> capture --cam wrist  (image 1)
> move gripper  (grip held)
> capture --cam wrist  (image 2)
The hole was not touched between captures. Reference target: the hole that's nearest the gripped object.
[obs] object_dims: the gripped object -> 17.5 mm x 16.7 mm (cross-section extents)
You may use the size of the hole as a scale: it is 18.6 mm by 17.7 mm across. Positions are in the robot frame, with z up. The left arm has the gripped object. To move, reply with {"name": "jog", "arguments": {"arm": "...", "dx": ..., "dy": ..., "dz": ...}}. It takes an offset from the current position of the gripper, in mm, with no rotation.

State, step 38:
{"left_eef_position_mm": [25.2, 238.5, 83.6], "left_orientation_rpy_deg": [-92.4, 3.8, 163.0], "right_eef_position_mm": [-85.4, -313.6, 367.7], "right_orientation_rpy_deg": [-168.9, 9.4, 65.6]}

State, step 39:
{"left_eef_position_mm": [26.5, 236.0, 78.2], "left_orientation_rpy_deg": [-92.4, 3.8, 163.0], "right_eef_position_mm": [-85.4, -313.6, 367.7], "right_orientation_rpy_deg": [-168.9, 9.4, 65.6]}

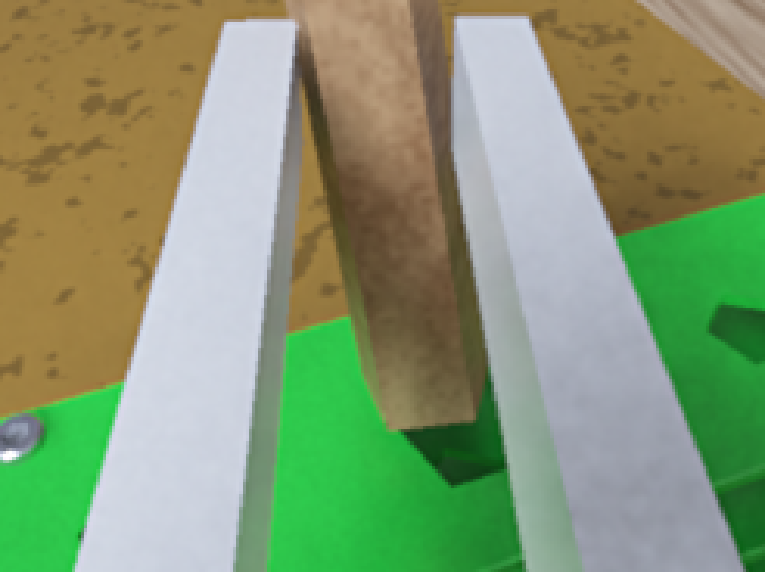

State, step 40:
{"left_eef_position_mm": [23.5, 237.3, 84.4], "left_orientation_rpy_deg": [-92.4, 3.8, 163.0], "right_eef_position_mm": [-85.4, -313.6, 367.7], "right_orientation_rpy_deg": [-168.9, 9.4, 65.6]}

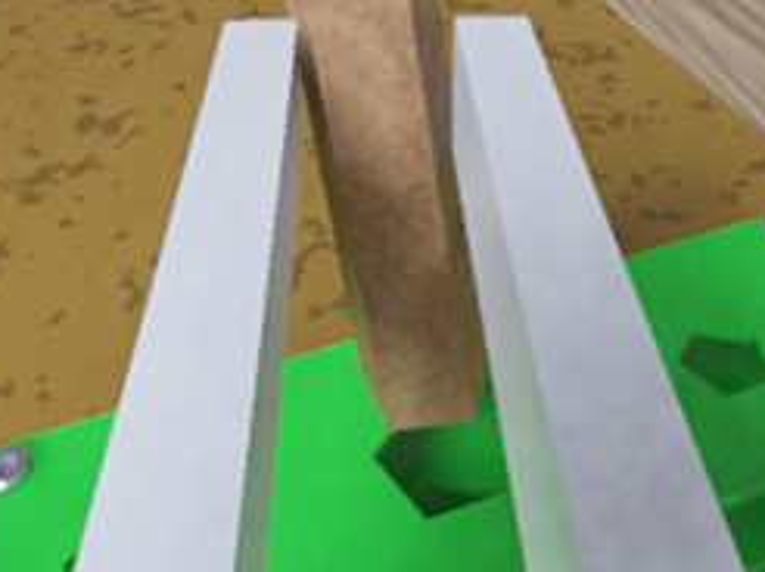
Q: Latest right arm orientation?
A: [-168.9, 9.4, 65.6]

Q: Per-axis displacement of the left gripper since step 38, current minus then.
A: [-1.7, -1.2, 0.8]

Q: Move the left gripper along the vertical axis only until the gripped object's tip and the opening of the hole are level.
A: {"name": "jog", "arguments": {"arm": "left", "dx": 0.0, "dy": 0.0, "dz": -8.9}}
